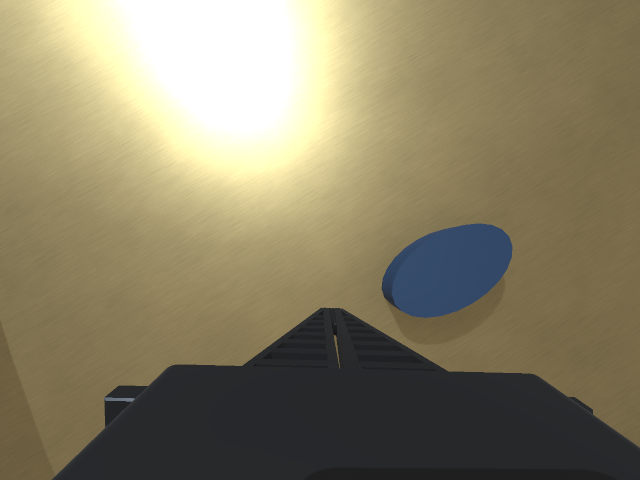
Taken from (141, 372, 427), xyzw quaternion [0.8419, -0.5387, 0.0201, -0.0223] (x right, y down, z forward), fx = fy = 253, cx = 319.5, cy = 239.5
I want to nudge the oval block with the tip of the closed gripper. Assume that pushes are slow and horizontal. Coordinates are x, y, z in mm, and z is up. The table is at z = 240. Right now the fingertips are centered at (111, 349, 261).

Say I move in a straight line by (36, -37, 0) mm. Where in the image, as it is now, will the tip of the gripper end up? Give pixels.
(405, 286)

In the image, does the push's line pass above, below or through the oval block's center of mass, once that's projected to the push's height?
Through it

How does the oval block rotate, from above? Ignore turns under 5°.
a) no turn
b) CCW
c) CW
a
